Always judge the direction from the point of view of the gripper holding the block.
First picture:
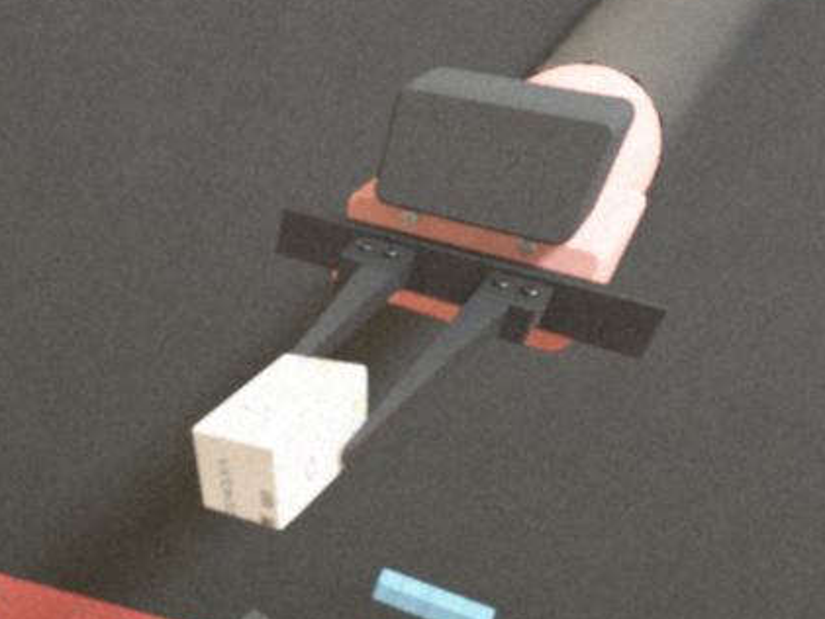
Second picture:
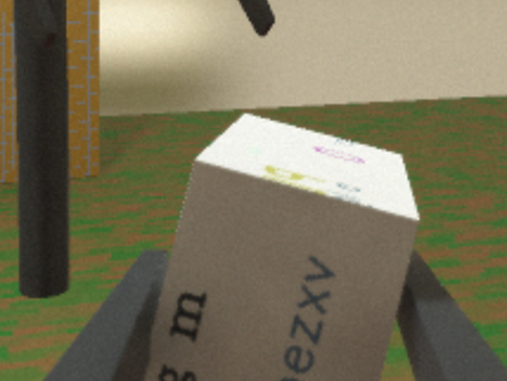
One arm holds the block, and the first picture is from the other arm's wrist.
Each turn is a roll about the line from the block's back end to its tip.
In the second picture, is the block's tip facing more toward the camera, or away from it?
away

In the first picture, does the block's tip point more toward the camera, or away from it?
toward

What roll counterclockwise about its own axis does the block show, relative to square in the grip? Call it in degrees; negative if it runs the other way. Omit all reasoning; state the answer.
-14
